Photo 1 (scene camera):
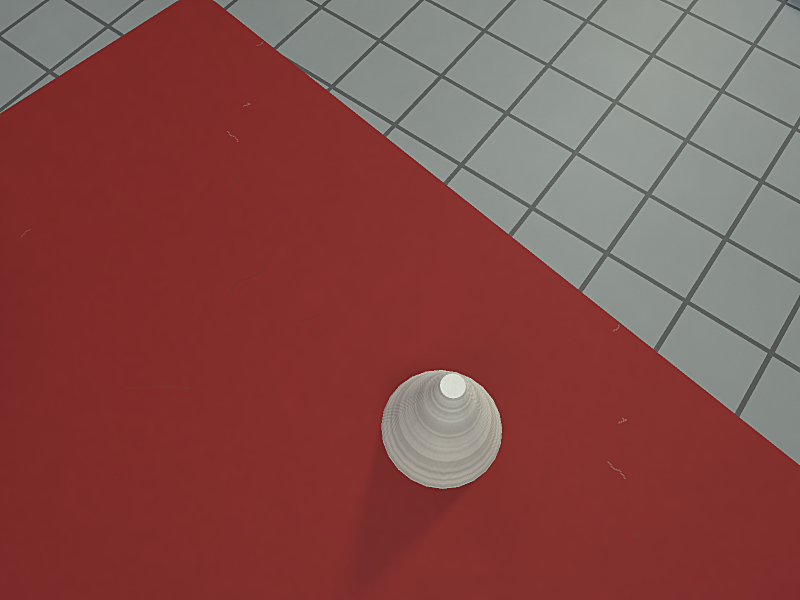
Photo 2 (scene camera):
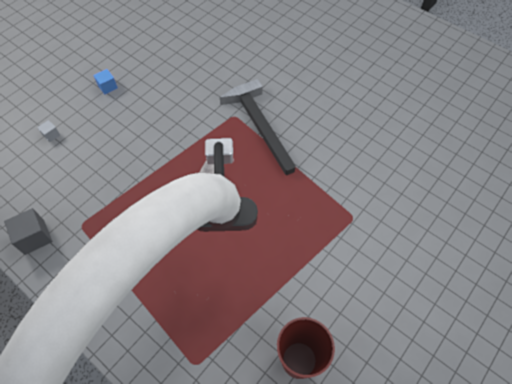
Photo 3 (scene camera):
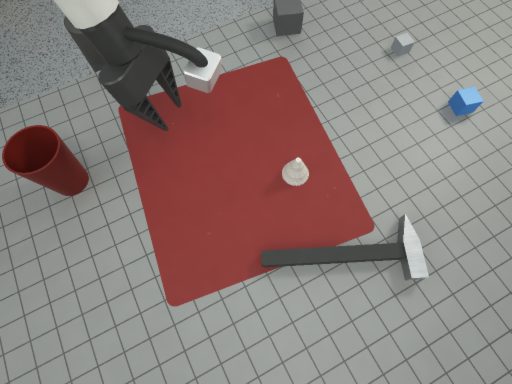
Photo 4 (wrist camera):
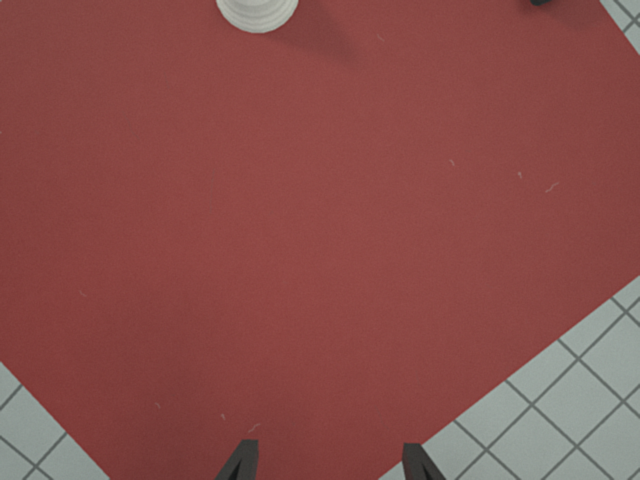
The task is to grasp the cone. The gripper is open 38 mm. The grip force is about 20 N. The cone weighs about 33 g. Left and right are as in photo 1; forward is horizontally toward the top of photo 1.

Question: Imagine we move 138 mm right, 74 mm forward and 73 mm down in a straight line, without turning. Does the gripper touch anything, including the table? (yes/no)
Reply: no
